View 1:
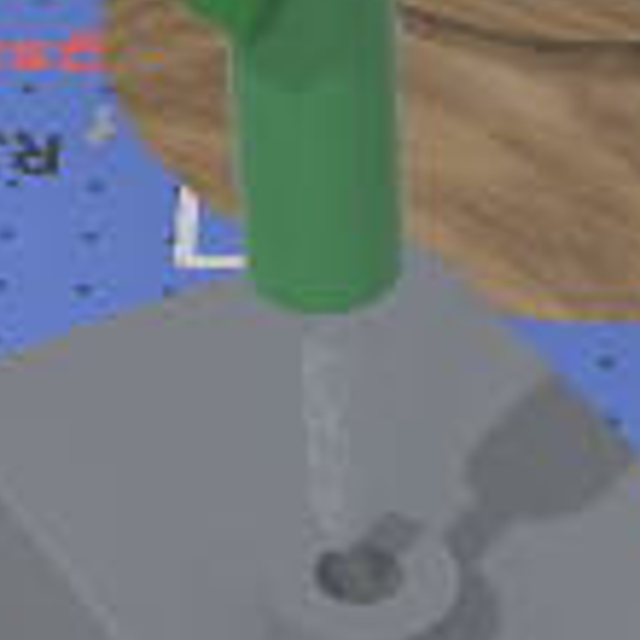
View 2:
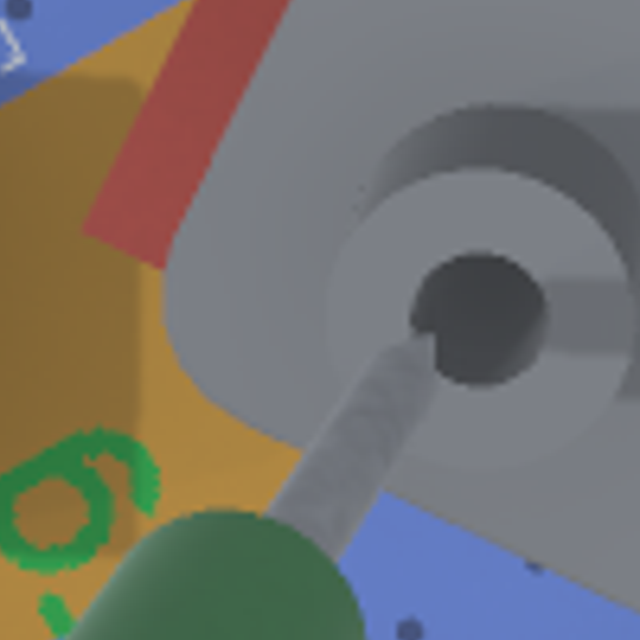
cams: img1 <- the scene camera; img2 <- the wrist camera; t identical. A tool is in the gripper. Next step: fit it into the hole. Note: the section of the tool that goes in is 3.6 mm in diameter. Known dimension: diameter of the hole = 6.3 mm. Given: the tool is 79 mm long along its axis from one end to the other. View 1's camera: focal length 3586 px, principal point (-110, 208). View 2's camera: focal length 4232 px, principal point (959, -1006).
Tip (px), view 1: (341, 552)
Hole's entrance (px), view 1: (359, 573)
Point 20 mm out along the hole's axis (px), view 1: (369, 355)
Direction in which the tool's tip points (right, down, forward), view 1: [0.12, 0.72, 0.68]
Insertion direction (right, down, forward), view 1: [0.04, 0.80, 0.60]
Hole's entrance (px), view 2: (479, 320)
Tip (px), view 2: (429, 338)
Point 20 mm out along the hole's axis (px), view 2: (424, 515)
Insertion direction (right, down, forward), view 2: [0.00, -0.09, 1.00]
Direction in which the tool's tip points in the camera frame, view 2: [0.13, -0.08, 0.99]
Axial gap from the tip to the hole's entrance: 3.2 mm
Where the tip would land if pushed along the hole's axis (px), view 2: (437, 310)
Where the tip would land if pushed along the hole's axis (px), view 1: (339, 586)
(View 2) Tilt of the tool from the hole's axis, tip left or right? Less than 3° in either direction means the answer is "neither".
Right
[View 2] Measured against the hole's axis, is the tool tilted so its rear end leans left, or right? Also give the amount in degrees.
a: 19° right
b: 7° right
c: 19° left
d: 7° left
d
